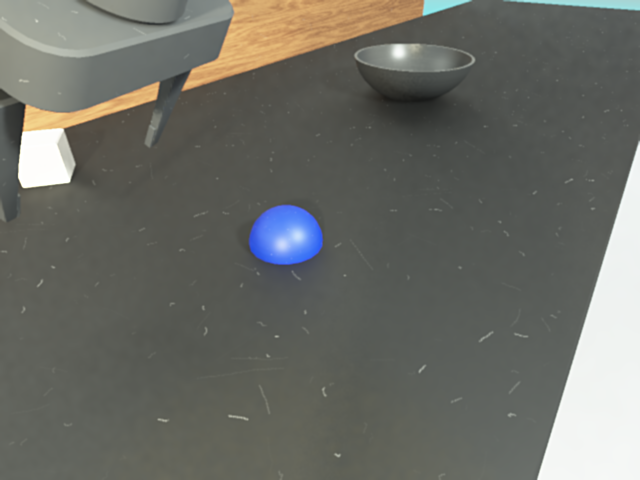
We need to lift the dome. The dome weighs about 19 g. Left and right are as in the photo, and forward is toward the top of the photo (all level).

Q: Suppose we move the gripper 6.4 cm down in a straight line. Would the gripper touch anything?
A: Yes
